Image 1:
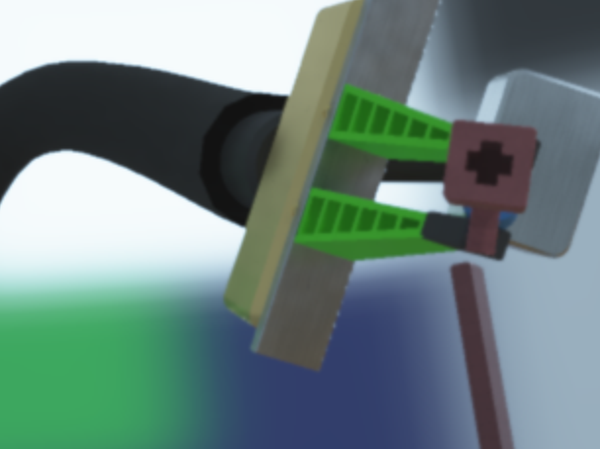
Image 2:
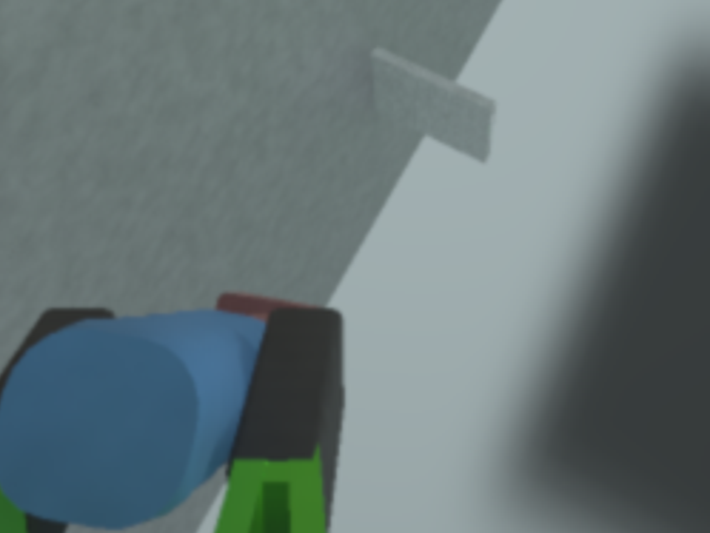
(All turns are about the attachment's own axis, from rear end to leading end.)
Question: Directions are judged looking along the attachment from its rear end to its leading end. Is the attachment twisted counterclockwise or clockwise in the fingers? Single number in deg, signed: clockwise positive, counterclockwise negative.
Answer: 10

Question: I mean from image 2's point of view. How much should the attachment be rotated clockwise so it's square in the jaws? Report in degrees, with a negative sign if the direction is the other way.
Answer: -10

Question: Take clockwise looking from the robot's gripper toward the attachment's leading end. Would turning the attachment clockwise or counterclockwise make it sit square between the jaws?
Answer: Counterclockwise
